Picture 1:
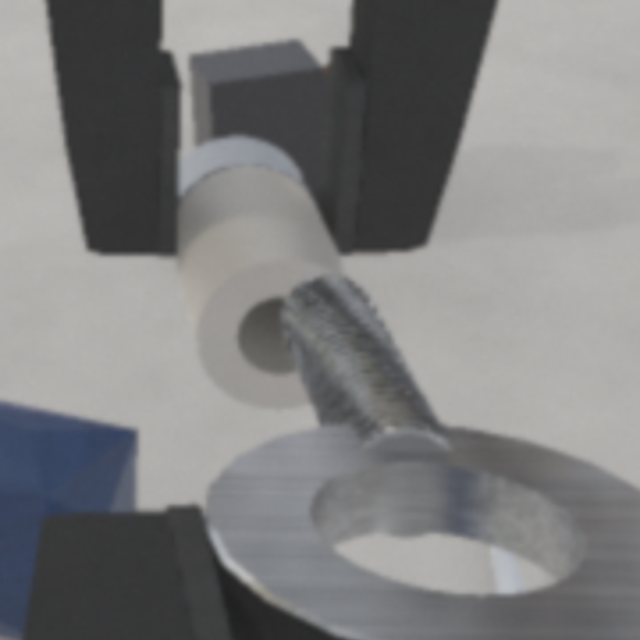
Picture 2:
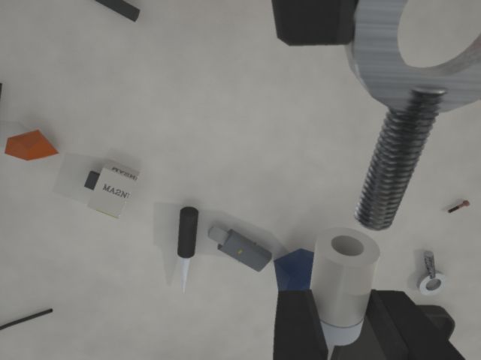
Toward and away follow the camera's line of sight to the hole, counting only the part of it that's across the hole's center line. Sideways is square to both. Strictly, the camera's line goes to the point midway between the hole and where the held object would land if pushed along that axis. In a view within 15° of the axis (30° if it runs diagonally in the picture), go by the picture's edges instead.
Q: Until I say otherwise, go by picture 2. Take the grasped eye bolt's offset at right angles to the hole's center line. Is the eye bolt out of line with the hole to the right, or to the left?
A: right
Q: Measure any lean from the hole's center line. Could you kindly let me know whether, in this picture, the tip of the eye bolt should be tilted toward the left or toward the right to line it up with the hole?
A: The tip should be tilted toward the right.
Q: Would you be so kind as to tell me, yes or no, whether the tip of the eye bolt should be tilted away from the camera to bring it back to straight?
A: No
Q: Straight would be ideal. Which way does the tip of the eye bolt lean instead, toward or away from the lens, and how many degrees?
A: Away from the lens, 7°
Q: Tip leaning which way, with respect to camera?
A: Away from the camera.
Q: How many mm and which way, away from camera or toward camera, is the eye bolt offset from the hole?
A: 10.5 mm toward the camera.
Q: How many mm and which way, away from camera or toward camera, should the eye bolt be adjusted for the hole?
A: 10.5 mm away from the camera.
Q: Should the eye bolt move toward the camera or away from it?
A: away
